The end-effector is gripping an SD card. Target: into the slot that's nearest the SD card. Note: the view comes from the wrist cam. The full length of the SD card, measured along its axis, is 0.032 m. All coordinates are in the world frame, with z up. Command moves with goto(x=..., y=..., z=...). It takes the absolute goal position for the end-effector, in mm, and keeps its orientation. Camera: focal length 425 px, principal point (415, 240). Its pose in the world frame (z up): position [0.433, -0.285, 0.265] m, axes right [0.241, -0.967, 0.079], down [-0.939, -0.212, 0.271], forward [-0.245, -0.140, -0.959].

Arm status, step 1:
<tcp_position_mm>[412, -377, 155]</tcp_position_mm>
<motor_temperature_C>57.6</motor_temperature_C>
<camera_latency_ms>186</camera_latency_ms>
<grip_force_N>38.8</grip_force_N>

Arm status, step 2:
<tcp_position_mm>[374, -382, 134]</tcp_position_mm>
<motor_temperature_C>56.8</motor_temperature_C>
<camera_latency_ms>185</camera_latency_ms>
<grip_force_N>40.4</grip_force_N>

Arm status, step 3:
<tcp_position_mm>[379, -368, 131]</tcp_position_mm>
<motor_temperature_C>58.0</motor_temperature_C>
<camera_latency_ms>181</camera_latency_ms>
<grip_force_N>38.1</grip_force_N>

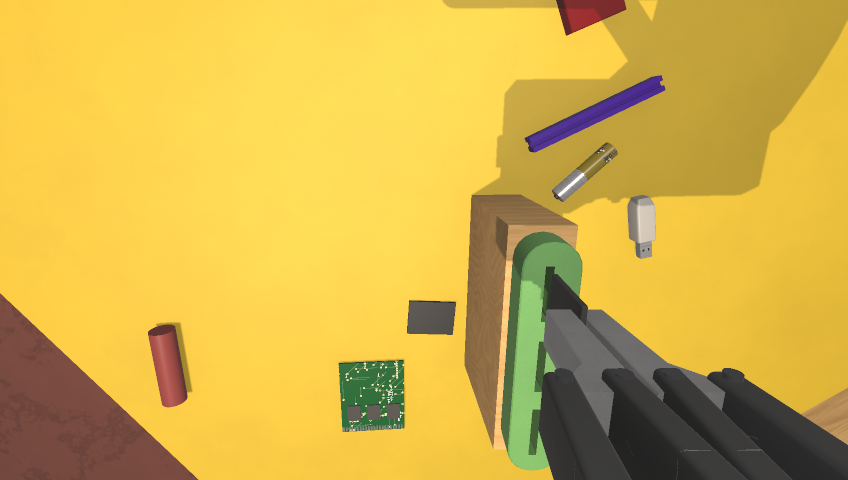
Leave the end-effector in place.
goto(x=379, y=-368, z=131)
